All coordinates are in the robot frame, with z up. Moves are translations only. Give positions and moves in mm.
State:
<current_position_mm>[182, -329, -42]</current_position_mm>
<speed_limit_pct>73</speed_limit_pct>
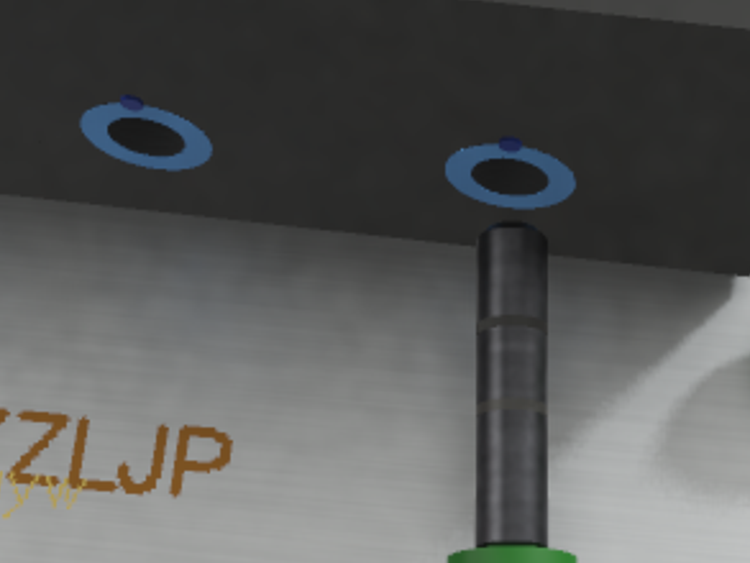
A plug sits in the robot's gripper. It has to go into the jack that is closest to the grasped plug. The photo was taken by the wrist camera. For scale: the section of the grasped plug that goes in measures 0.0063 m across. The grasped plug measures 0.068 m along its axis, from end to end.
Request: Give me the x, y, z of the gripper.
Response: [182, -329, -42]
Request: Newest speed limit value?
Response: 73%
